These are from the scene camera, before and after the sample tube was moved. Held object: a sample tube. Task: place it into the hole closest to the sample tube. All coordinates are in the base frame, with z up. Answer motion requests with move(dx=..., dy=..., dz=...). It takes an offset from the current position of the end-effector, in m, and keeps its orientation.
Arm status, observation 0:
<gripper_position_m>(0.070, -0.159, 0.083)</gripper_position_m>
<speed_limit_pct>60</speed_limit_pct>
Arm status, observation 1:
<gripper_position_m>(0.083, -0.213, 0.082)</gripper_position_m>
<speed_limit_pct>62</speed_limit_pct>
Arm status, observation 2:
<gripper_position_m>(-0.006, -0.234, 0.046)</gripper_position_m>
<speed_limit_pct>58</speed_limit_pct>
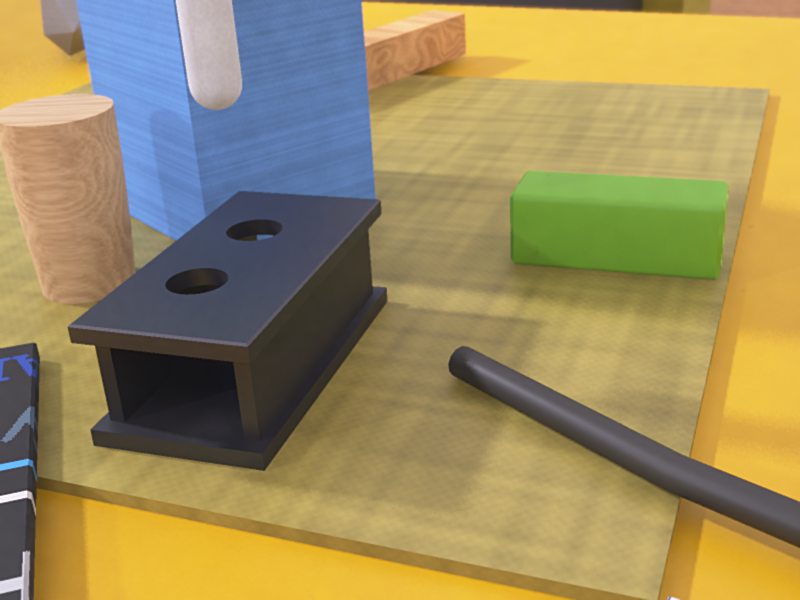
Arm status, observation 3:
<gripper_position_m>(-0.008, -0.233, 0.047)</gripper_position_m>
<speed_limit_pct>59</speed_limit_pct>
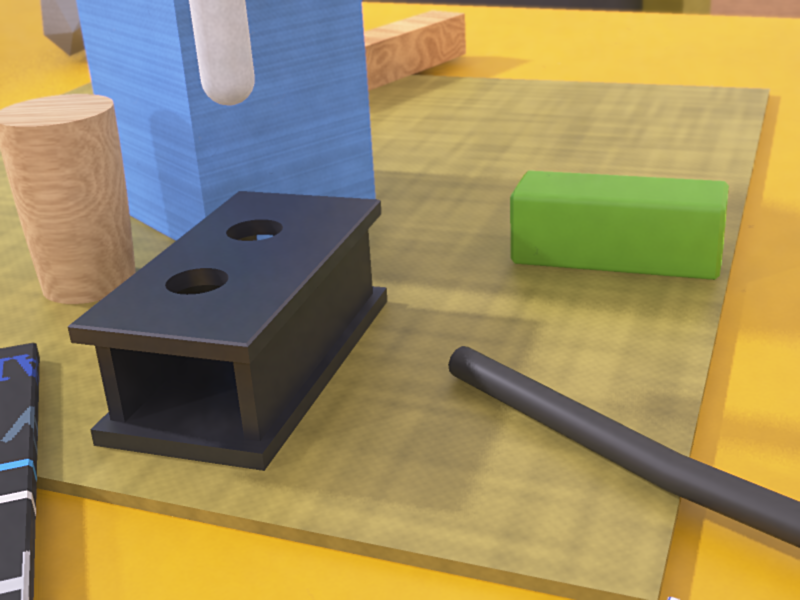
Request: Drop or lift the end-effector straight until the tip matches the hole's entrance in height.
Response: move(dx=0.000, dy=0.000, dz=-0.027)
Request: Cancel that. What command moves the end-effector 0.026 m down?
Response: move(dx=0.000, dy=0.000, dz=-0.026)
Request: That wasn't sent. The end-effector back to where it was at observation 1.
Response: move(dx=0.091, dy=0.020, dz=0.035)
